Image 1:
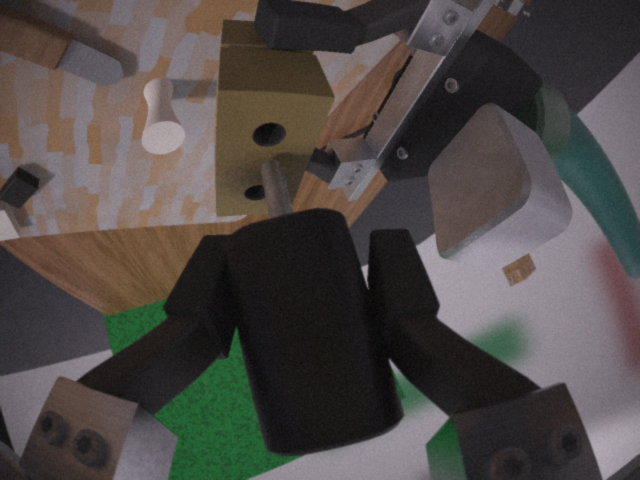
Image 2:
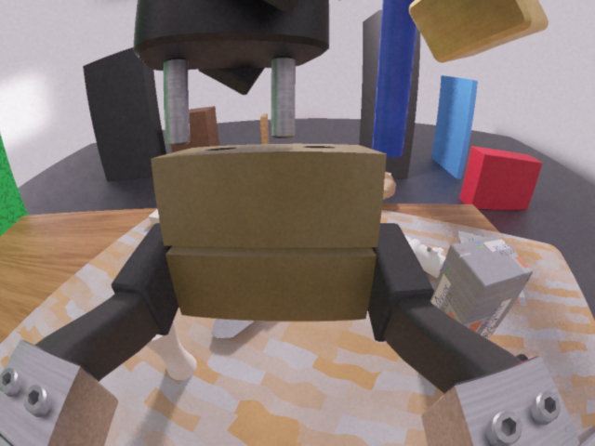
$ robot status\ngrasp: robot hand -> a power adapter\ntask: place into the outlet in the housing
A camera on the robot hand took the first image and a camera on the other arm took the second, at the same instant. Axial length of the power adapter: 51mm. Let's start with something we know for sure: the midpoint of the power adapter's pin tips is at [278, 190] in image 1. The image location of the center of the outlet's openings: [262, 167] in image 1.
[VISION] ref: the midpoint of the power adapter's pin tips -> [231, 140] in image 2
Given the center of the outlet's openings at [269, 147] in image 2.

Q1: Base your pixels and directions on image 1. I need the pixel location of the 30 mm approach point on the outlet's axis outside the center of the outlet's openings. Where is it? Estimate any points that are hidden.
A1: [286, 307]

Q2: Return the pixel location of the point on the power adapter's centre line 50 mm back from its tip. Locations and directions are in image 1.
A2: [334, 419]

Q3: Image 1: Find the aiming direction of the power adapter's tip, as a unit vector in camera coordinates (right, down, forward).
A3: [-0.25, -0.89, 0.39]

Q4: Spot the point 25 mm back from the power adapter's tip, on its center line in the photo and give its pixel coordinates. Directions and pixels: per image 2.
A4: [232, 7]

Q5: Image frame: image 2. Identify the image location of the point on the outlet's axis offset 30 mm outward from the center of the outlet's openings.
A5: [269, 1]

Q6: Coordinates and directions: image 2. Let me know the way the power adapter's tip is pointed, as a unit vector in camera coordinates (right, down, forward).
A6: [-0.01, 0.93, 0.37]

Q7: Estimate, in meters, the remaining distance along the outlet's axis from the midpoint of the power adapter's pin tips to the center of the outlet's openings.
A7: 0.0018 m

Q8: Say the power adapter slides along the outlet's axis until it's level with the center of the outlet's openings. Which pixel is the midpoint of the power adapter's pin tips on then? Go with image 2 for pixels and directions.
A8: [231, 150]

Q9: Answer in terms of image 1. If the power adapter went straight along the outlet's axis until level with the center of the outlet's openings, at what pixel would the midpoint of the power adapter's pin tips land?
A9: [277, 184]

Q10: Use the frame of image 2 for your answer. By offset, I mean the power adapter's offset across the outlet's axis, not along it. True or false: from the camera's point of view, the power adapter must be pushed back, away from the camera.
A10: True

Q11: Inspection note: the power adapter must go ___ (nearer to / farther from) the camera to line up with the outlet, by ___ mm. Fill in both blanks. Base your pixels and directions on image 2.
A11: Farther from, 3.2 mm

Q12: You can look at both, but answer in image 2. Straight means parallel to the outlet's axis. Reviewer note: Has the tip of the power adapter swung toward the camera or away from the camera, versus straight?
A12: The tip has swung 2° away from the camera.

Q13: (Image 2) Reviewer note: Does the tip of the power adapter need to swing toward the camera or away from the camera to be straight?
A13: The tip needs to swing 2° toward the camera.

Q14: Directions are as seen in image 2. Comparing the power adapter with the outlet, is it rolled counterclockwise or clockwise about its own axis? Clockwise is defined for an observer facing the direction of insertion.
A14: Counterclockwise

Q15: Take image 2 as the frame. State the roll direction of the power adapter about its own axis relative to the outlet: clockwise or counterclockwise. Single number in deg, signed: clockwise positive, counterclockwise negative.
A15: -19

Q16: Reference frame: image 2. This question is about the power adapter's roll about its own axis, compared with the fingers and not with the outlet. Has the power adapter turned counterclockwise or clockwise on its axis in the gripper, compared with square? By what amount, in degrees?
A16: Clockwise, 1°

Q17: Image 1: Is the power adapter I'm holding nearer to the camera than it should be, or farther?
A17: It's farther than it should be.

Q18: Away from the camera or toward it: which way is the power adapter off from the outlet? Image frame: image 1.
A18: away

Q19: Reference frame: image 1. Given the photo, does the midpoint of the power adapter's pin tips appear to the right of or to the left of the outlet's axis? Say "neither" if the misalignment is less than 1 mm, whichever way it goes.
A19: Right

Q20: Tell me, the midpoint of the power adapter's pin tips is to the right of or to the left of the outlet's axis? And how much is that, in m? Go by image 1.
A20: Right, 0.0026 m
